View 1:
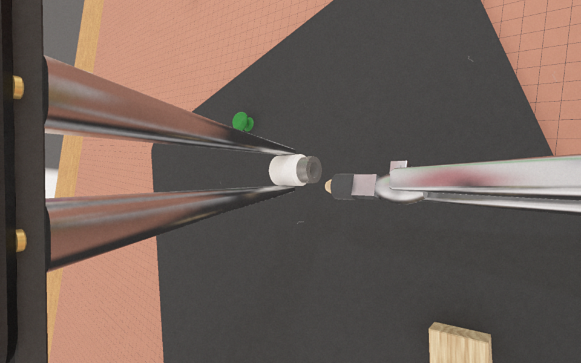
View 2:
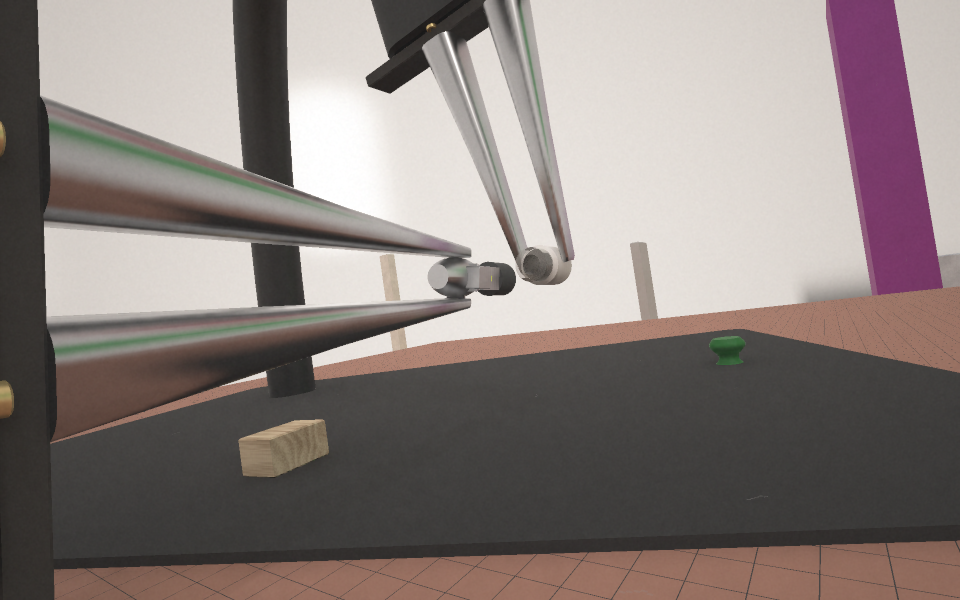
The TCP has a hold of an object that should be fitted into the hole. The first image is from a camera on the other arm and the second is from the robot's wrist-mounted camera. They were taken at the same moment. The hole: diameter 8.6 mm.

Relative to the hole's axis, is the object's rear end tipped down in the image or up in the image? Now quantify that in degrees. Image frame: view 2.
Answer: Up, 1 degree

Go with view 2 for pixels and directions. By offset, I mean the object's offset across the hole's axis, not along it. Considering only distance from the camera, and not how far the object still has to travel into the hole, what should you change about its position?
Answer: Move it closer to the camera

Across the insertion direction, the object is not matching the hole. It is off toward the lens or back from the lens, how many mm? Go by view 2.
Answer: Back from the lens, 7 mm.

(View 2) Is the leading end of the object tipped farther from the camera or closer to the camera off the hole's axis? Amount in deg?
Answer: Closer, 1 degree
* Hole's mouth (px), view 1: [314, 169]
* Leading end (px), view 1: [327, 186]
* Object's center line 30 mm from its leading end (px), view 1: [380, 187]
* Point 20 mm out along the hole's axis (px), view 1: [346, 168]
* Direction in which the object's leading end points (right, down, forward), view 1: [-0.76, -0.01, 0.65]
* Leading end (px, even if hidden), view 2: [508, 279]
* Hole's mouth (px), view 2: [530, 264]
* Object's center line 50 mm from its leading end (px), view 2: [438, 276]
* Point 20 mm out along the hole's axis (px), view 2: [509, 263]
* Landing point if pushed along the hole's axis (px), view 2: [514, 279]
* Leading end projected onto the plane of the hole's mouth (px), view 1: [318, 186]

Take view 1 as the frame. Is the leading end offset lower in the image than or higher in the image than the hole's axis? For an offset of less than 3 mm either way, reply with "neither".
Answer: Lower

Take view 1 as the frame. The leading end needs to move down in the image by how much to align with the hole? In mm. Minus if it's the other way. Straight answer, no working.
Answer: -9

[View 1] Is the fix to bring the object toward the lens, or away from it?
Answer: Toward the lens, 4 mm.

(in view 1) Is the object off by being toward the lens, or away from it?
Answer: Away from the lens, 4 mm.
